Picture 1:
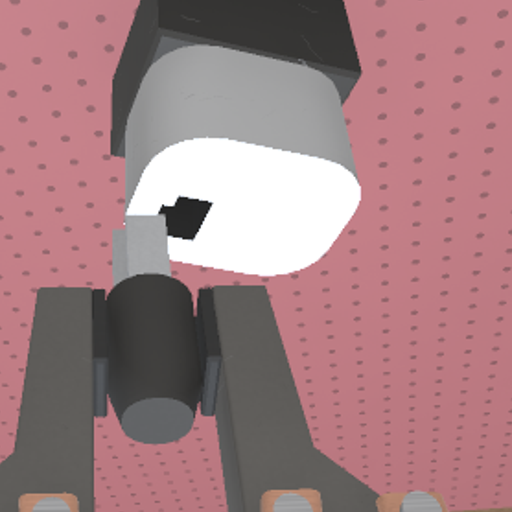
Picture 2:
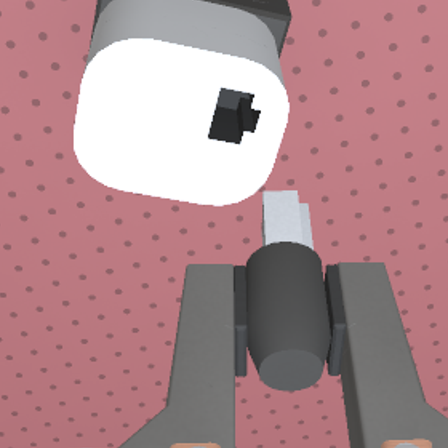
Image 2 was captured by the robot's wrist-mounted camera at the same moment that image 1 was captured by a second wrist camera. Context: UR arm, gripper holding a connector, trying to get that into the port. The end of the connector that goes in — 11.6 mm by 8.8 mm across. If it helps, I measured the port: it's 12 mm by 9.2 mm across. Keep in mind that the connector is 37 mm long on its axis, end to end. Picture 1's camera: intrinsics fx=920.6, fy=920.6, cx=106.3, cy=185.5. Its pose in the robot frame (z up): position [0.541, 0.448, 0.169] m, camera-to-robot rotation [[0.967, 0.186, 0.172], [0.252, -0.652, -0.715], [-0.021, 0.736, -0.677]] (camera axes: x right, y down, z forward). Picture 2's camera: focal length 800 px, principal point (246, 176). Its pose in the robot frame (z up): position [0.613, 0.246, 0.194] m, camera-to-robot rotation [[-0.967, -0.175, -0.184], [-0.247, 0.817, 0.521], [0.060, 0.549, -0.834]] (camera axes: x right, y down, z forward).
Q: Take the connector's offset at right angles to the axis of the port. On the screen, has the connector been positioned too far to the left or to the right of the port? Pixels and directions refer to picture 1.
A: It has been positioned too far to the left.

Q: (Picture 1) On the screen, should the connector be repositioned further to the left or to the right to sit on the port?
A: It should be repositioned further to the right.

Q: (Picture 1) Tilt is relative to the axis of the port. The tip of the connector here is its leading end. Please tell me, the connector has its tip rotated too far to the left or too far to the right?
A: Too far to the left.

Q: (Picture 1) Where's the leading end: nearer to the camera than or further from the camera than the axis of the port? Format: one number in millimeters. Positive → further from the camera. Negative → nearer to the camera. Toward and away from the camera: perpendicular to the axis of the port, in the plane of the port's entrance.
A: -13

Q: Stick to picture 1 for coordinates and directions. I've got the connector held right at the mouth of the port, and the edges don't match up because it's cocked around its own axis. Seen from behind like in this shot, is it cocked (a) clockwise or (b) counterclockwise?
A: b

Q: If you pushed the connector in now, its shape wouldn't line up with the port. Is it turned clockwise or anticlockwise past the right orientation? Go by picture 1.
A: It's turned anticlockwise past it.

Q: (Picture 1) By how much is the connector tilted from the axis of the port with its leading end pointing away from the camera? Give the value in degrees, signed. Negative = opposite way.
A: 7
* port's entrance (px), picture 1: (186, 218)
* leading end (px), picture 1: (144, 238)
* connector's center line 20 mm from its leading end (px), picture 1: (150, 328)
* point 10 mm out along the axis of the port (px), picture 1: (188, 259)
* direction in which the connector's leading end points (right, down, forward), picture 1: [-0.02, -0.65, 0.76]
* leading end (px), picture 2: (279, 212)
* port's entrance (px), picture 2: (230, 116)
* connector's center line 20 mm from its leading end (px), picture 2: (285, 289)
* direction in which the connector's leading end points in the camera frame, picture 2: [-0.02, -0.65, 0.76]
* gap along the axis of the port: 16 mm
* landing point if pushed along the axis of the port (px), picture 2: (272, 168)
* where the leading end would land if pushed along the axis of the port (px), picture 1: (143, 172)

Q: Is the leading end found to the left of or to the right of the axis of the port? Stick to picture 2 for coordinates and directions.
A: right

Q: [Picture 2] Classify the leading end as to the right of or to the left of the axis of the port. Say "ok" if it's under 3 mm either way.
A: right
